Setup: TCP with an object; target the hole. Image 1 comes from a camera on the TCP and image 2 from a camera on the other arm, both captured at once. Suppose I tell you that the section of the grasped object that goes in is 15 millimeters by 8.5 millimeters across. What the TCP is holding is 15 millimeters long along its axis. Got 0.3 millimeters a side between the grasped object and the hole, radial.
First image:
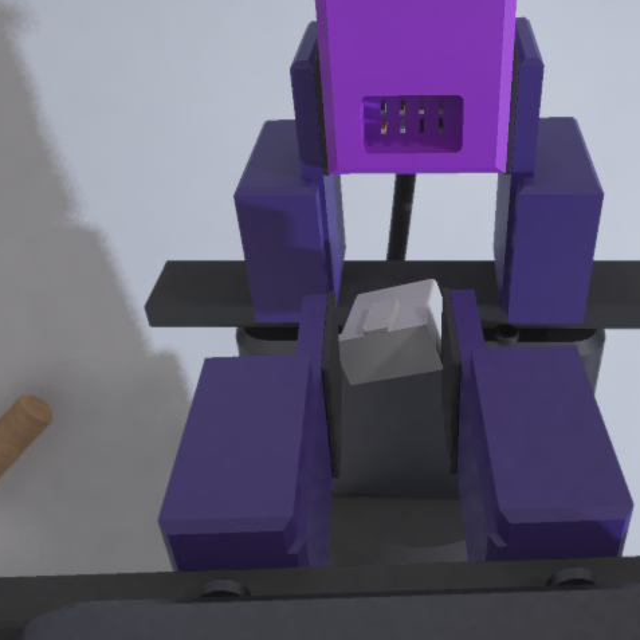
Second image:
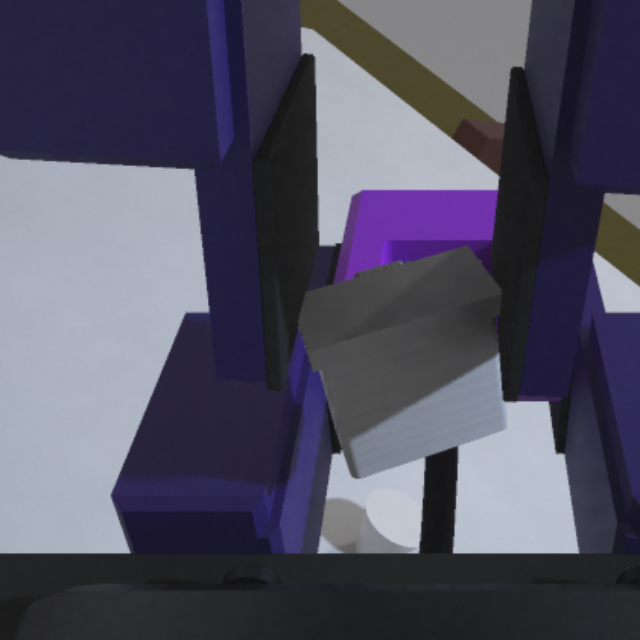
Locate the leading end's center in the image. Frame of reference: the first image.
(402,305)

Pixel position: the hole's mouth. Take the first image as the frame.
(411,125)

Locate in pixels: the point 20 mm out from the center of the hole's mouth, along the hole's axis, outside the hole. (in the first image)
(408,180)

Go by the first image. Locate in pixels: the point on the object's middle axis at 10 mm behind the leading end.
(392,338)

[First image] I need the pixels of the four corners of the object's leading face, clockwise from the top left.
(355,294), (435,277), (449,317), (372,332)

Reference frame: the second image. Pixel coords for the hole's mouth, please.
(443,258)

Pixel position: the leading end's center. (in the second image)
(420,427)

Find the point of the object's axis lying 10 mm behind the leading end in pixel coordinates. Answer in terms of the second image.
(403,340)

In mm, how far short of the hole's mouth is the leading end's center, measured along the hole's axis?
1.3 mm

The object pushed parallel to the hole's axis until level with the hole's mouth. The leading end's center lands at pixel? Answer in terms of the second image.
(421,437)

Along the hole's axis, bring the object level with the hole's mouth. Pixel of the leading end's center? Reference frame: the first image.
(402,301)

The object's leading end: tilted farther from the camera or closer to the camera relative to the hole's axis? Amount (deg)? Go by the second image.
1° closer

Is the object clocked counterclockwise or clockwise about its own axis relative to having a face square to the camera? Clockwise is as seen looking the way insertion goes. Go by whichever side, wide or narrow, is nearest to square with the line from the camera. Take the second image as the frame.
counterclockwise

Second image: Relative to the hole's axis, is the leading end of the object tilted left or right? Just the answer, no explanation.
right

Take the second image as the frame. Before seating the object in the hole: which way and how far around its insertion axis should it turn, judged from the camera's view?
clockwise 18°

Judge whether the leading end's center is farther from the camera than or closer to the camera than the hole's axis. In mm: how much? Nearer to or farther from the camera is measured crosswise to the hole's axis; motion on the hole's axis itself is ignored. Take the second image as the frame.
32.6 mm closer

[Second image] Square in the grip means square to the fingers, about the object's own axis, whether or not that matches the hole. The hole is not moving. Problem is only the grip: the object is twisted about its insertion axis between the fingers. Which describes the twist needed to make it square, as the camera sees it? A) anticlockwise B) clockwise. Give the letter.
B

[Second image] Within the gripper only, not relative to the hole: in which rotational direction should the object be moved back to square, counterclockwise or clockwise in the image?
Clockwise
